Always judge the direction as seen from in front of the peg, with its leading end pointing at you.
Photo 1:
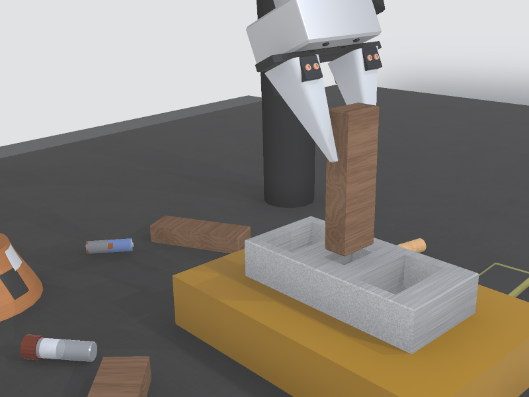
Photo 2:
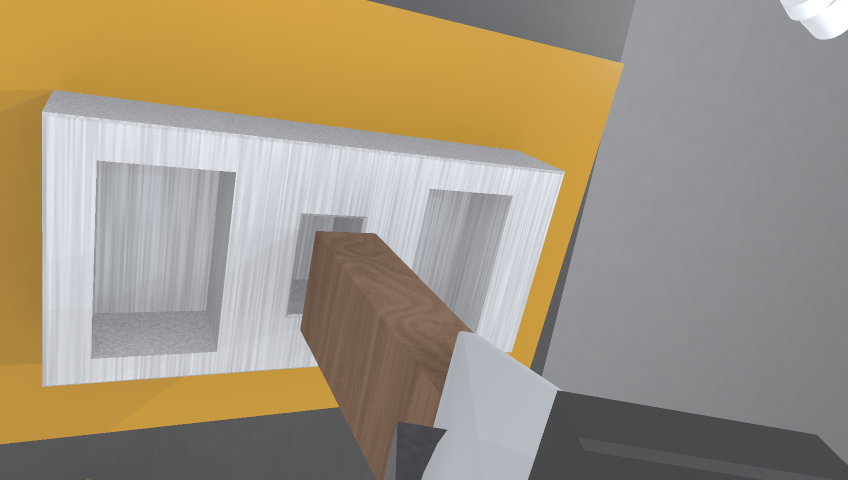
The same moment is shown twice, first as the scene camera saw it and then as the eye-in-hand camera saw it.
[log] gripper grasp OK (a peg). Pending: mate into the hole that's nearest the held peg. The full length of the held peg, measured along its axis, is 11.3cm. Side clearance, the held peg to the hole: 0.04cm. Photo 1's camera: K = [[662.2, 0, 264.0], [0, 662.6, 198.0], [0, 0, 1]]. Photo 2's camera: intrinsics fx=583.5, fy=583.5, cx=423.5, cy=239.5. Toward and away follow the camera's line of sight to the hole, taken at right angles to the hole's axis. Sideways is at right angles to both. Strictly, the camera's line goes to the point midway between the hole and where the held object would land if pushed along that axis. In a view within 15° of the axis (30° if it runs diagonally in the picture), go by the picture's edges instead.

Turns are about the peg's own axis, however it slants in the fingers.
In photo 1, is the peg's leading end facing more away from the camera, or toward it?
Away
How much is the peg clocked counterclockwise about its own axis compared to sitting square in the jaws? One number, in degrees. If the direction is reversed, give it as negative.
0
